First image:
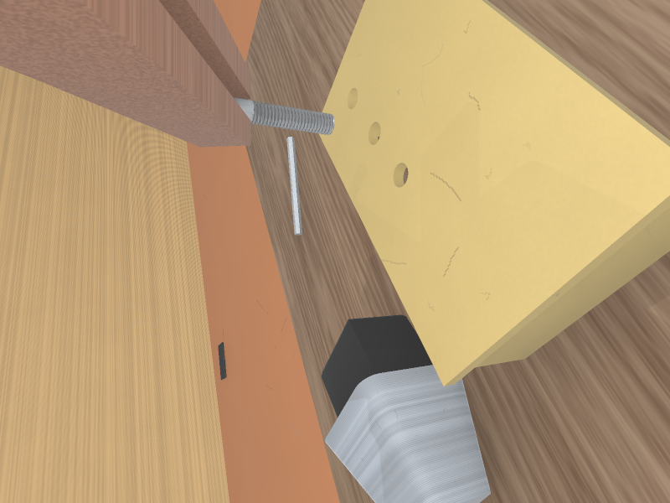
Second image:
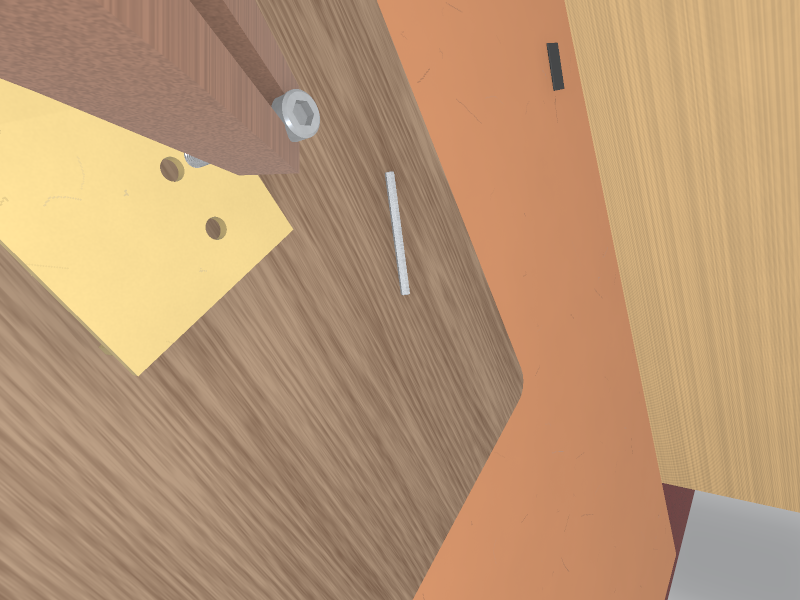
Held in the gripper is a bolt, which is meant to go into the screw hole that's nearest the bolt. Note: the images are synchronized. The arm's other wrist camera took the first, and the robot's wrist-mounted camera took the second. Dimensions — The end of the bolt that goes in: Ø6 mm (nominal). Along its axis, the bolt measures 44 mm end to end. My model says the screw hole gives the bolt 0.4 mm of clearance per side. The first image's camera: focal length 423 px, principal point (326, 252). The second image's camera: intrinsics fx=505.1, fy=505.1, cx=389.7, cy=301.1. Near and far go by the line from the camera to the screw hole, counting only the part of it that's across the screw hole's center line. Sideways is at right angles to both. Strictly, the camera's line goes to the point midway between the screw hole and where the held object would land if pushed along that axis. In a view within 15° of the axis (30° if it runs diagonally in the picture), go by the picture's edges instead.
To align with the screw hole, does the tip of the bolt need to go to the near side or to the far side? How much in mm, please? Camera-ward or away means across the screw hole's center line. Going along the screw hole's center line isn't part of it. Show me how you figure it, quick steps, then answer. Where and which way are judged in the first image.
The first image: tip at (330, 124), screw hole at (374, 133)
The second image: tip at (194, 156), screw hole at (172, 169)
Let g be the gap along the axis, d the offset away from the first image's camera, and s the offset downward in the first image
s ≈ -0.5 mm
In the first image it looks 12.9 mm out along the axis: 0.84 g + 0.54 d = 12.9
In the second image it looks -0.9 mm across the axis (down is positive): 0.75 d - 0.66 s = -0.9
Solving: g = 16.4 mm, d = -1.6 mm
So: Far side, 1.6 mm
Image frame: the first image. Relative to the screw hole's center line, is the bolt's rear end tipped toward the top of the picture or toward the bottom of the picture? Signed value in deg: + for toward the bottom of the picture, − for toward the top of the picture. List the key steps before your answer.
Tip at (330, 124)
20 mm back along its center line: (263, 114)
If it were straight, that would be at (263, 114)
The difference has a component of 0.0 px toward the bottom of the picture
At about 3.94 px/mm, that's 0.0 / 3.94 = 0.0 mm
Its rear end leans asin(0.0 / 20) = 0° that way
So: 0
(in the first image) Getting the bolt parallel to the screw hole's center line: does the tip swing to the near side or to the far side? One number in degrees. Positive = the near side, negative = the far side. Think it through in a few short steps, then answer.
If it were straight, the bolt would be seen about 63° from end-on
It's seen about 63° from end-on
Its rear end leans 63 - 63 = 0°
So: 0
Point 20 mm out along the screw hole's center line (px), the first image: (316, 124)
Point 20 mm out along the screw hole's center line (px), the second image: (208, 155)
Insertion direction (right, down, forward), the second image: [-0.74, 0.00, 0.67]
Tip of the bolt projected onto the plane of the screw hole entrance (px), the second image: (166, 167)
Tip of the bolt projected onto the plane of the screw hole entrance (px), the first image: (377, 132)
